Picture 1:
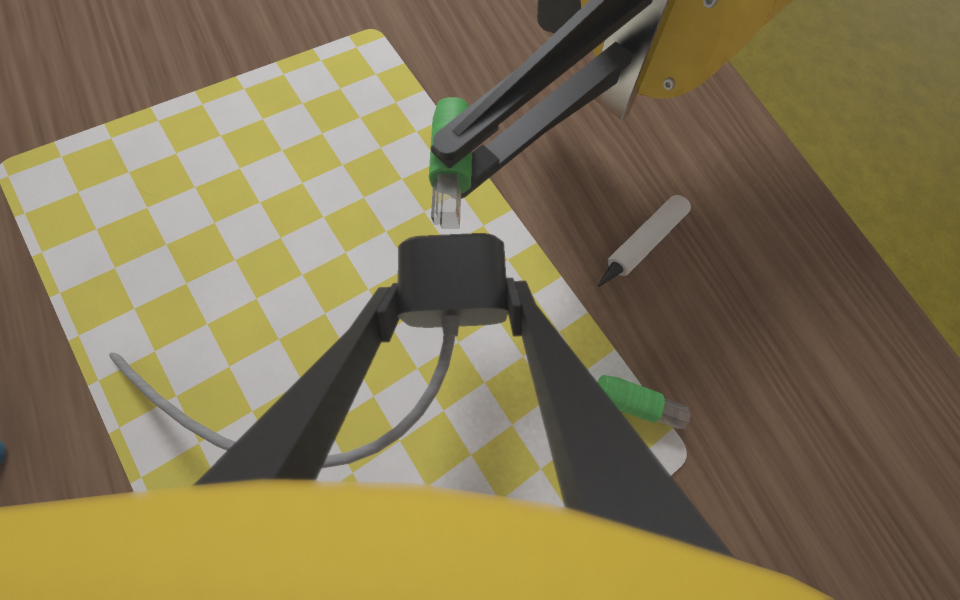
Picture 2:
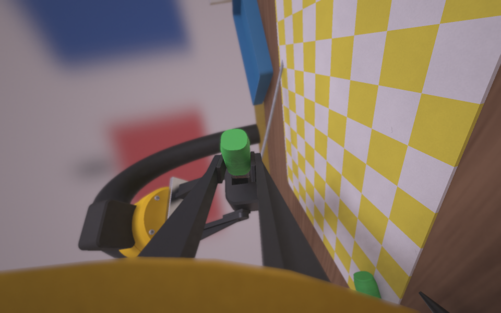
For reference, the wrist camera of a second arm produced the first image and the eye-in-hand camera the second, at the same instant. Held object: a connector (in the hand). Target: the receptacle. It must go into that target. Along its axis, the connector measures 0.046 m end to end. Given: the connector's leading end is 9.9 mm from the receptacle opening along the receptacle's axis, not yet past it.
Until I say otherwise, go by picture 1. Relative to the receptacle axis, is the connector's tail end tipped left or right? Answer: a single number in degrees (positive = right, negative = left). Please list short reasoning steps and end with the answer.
Tip at (448, 221)
30 mm back along its center line: (451, 147)
If it were straight, that would be at (446, 144)
The difference has a component of 5.6 px right
At about 2.78 px/mm, that's 5.6 / 2.78 = 2.0 mm
Its tail end leans asin(2.0 / 30) = 4° that way, so its tip points left
Answer: 4

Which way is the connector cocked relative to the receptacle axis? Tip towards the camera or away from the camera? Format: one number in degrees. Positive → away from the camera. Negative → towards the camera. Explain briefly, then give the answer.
Tip at (448, 221)
30 mm back along its center line: (451, 147)
If it were straight, that would be at (446, 144)
The difference has a component of 2.9 px away from the camera
At about 1.74 px/mm, that's 2.9 / 1.74 = 1.7 mm
Its tail end leans asin(1.7 / 30) = 3° that way, so its tip points towards the camera
Answer: -3
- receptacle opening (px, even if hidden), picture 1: (448, 246)
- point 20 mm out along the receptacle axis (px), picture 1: (446, 191)
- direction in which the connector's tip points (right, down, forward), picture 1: [-0.02, 0.96, -0.29]
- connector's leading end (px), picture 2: (240, 173)
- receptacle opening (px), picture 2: (239, 179)
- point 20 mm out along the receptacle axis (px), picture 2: (235, 167)
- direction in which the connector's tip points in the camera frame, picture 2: [0.03, 0.45, 0.89]
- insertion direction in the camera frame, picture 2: [0.09, 0.50, 0.86]
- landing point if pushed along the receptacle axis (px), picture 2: (242, 179)
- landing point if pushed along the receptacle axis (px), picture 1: (448, 248)
